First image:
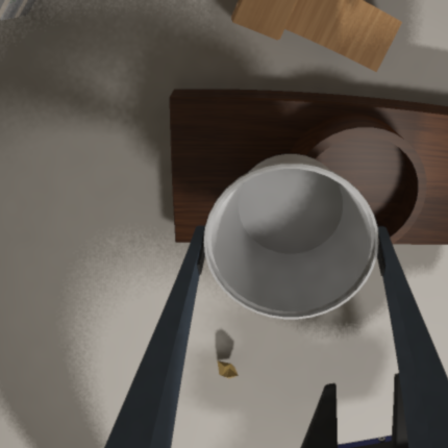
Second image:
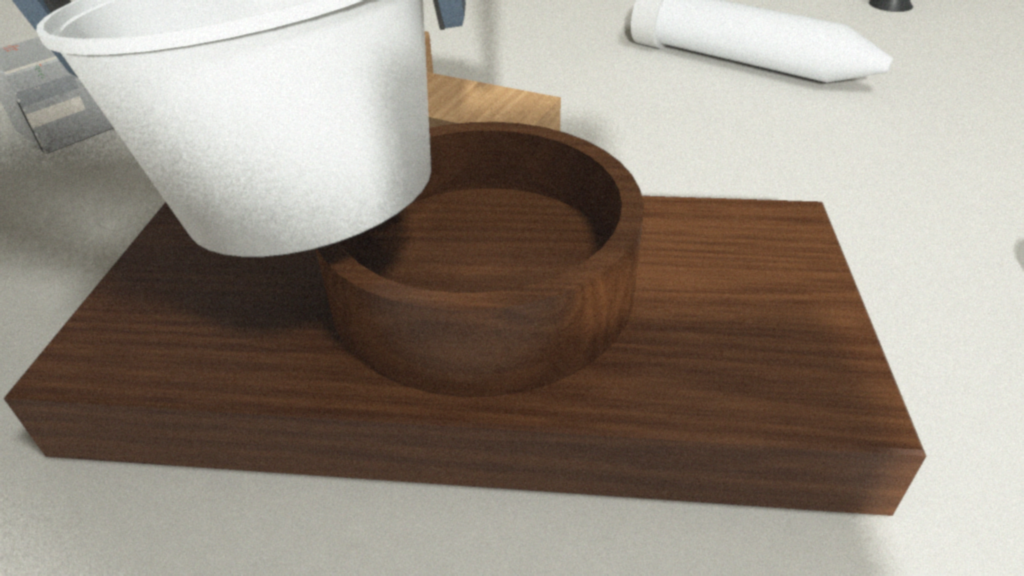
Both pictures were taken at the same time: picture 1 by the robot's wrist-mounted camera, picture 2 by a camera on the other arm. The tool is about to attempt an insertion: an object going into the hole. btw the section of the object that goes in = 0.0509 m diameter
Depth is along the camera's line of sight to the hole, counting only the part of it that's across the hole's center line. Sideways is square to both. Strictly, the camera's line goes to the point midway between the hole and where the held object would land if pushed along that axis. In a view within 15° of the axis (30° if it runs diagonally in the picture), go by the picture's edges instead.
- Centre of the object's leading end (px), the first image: (290, 206)
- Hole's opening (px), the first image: (360, 196)
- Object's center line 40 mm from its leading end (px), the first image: (291, 246)
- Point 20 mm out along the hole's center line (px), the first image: (371, 216)
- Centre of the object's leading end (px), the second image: (311, 189)
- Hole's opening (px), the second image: (477, 199)
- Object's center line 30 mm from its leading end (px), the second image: (263, 46)
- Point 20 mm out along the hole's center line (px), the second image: (471, 113)
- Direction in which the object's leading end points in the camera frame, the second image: [0.14, 0.81, 0.57]
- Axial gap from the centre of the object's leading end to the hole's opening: 4 mm
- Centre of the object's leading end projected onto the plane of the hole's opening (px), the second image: (315, 205)
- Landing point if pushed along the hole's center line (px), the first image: (289, 202)

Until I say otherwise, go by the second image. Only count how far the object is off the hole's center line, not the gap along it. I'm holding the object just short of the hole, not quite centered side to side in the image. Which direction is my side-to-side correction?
Rightward.

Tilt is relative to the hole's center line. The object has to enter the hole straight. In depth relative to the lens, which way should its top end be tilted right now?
Toward the lens

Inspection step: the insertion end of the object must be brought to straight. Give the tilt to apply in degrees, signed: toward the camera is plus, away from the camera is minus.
-7°

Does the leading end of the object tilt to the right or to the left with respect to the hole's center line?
Right
